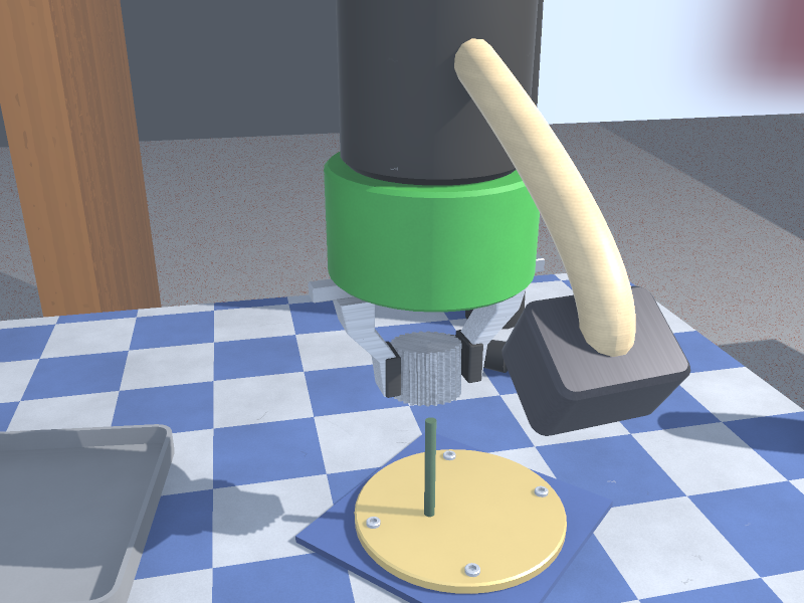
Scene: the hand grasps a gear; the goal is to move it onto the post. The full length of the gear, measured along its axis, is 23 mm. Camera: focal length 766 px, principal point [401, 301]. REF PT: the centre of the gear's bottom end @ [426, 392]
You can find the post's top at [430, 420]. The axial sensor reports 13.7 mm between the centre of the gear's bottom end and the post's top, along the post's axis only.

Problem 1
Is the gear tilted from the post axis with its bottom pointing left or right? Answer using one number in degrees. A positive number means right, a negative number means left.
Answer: 1

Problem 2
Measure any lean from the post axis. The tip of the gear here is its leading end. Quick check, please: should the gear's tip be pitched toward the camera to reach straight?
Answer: No

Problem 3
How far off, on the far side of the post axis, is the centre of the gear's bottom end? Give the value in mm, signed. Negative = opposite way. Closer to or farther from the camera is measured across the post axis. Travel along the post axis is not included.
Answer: 0.7

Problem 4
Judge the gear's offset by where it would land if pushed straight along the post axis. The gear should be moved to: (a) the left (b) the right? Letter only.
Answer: b

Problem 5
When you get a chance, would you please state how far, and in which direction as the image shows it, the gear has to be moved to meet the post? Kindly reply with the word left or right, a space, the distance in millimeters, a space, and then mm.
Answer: right 2.2 mm
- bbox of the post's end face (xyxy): [425, 417, 436, 423]
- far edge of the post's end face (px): [430, 417]
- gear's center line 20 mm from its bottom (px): [425, 349]
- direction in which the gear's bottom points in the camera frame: [0.02, 0.96, 0.27]
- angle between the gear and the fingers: 9°
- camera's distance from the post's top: 34.3 cm
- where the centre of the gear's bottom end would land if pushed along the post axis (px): [425, 419]
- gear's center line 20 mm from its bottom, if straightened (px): [426, 351]
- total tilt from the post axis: 8°
